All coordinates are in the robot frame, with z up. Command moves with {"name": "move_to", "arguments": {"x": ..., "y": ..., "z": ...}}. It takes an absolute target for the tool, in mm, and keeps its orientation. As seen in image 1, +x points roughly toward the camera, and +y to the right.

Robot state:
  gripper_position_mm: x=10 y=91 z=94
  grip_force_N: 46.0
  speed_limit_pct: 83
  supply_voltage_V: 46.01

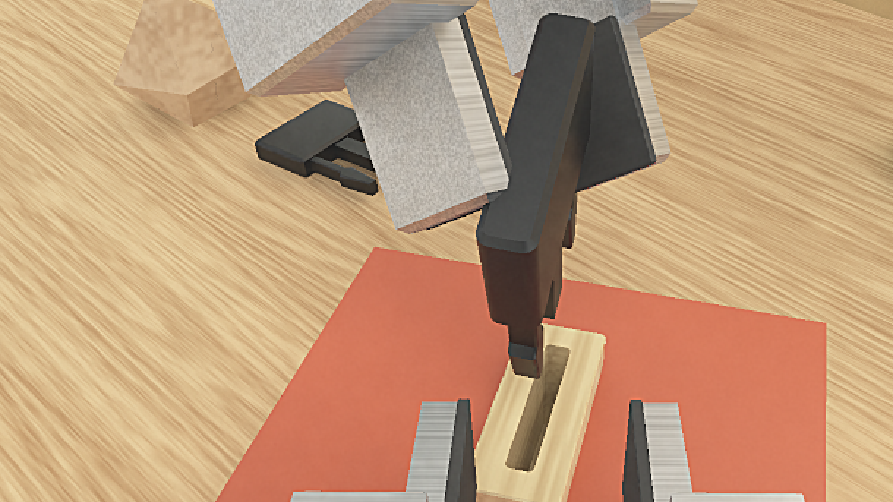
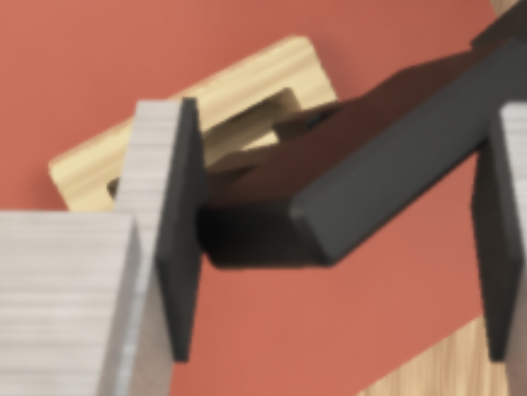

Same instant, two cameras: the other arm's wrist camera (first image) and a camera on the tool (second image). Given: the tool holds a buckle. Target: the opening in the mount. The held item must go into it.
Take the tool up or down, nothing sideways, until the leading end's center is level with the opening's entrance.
{"name": "move_to", "arguments": {"x": 10, "y": 91, "z": 69}}
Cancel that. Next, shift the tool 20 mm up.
{"name": "move_to", "arguments": {"x": 10, "y": 91, "z": 114}}
